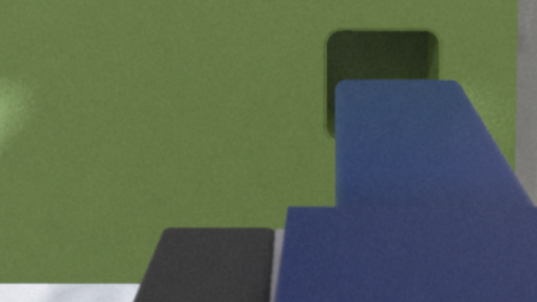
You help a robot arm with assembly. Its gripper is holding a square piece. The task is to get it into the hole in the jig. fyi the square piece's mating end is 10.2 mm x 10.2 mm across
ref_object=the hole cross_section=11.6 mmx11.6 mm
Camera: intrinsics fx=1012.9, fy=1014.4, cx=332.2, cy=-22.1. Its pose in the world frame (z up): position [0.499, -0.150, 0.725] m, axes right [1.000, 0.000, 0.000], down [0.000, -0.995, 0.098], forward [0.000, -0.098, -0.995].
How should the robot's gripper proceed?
It's lined up and straight, so slide it straight in.
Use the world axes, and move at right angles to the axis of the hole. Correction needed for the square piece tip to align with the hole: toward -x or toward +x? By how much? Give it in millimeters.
-x, 0.1 mm
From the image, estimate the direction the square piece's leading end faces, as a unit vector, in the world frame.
[0.00, 0.00, -1.00]
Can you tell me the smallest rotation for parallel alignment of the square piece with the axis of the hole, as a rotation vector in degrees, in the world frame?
[0, 0, 0]
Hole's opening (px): (382, 86)
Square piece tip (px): (398, 141)
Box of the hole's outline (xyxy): [326, 30, 439, 141]
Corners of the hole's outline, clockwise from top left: (326, 30), (439, 30), (438, 141), (326, 141)
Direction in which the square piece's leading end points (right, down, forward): [0.00, -0.10, 1.00]
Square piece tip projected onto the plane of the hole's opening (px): (384, 84)
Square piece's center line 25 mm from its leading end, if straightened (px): (426, 256)
